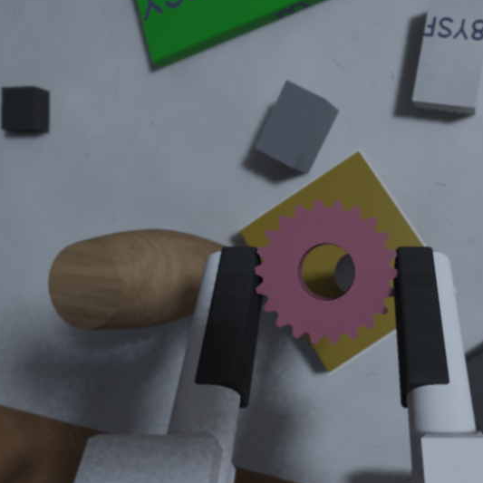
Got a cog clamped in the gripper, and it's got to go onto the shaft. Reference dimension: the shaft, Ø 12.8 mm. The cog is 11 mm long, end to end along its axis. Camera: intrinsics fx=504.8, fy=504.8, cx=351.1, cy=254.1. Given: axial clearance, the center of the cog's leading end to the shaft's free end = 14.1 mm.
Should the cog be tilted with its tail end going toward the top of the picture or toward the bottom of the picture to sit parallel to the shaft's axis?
Up
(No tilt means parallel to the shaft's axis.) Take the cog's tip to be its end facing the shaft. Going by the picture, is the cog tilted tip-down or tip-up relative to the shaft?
tip-up
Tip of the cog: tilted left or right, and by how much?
Left by 5°
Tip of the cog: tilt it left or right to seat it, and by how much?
Right by 5°
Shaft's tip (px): (356, 273)
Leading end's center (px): (328, 270)
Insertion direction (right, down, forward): [0.08, 0.09, 0.99]
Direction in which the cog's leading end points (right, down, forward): [0.00, 0.01, 1.00]
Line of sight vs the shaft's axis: 5°
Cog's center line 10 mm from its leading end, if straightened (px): (323, 268)
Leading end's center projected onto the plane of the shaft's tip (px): (334, 273)
